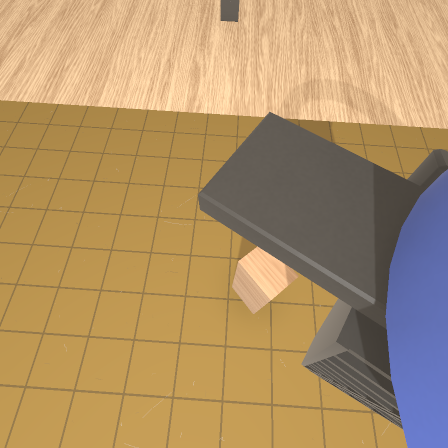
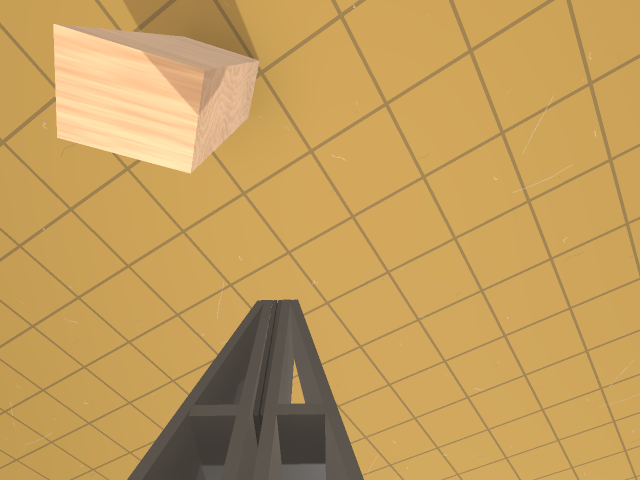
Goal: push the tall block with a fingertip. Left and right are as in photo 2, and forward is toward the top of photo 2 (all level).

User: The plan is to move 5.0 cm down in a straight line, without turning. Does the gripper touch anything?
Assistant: No
